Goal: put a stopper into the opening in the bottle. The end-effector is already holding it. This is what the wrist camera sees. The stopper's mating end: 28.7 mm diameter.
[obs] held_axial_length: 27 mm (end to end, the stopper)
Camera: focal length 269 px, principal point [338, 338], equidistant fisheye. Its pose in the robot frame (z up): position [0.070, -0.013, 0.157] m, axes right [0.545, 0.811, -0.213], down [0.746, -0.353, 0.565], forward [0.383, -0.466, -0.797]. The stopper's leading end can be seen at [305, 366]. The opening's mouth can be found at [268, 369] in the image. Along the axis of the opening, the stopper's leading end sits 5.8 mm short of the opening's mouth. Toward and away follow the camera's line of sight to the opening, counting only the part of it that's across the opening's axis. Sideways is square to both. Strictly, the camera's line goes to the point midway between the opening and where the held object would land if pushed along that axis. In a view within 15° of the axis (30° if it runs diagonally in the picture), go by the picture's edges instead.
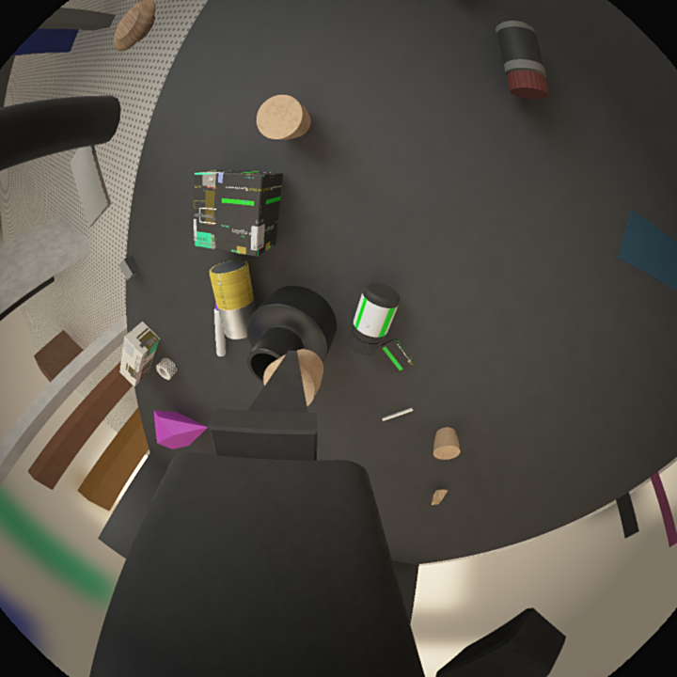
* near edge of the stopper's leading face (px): [315, 353]
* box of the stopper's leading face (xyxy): [289, 349, 323, 383]
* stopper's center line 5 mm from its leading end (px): [303, 370]
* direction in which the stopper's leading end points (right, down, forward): [0.25, -0.29, 0.92]
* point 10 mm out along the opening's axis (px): [263, 378]
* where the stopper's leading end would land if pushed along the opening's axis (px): [308, 361]
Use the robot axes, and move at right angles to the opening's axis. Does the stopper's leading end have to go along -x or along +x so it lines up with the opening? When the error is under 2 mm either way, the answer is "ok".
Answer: -x
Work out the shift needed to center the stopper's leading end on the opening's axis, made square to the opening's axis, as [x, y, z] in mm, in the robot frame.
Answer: [-5.9, -33.2, 0.0]
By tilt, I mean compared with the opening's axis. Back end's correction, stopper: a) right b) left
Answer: a
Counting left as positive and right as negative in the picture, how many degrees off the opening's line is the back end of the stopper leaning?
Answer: 10.3°
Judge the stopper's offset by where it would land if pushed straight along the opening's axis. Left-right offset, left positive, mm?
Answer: -21.0 mm
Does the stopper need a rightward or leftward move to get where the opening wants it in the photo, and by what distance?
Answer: Leftward, 21.0 mm
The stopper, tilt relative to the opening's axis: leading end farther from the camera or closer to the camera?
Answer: farther
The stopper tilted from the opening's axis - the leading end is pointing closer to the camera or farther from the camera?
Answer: farther
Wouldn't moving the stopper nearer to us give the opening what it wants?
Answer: No
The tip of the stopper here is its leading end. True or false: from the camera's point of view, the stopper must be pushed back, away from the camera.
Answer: True
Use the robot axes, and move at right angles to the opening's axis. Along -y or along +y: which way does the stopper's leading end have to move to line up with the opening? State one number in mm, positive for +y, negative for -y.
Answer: -33.2
